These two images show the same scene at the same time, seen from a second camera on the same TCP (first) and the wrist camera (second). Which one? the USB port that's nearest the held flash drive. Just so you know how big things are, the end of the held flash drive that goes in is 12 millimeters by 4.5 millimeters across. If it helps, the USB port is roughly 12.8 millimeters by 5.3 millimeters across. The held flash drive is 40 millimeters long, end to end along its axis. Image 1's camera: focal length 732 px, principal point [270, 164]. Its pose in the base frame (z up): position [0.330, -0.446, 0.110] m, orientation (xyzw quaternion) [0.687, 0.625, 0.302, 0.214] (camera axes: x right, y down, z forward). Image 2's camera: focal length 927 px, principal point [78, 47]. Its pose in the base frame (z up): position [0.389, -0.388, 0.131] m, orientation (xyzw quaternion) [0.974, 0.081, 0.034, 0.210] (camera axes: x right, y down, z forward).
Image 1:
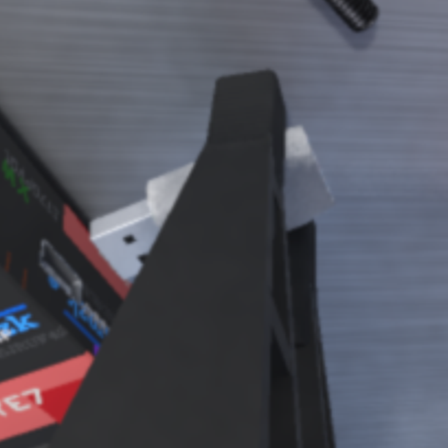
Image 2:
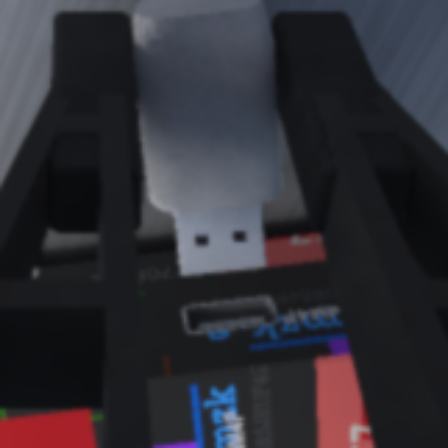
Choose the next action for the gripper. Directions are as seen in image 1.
Swing the held flash drive's back end 2° toward the bottom of the picture, pivoting on its tip. Twist it 2° anticlockwise, as seen from its back end. Move the held flash drive 0.9 mm toward the bottom of the picture. Then push it straight in.
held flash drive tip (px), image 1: [106, 251]
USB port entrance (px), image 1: [61, 273]
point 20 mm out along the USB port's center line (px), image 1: [165, 236]
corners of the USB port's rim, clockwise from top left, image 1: [43, 240], [80, 281], [79, 304], [41, 264]
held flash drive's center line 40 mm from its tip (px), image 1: [317, 166]
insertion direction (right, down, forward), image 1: [-0.93, 0.34, 0.12]
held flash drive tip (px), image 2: [222, 263]
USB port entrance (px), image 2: [229, 315]
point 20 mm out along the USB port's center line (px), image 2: [221, 202]
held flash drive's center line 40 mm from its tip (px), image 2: [197, 3]
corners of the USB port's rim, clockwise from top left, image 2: [184, 308], [269, 297], [277, 322], [189, 332]
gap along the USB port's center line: 9.0 mm
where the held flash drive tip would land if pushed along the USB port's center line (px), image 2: [225, 311]
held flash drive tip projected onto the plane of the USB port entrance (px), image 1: [60, 267]
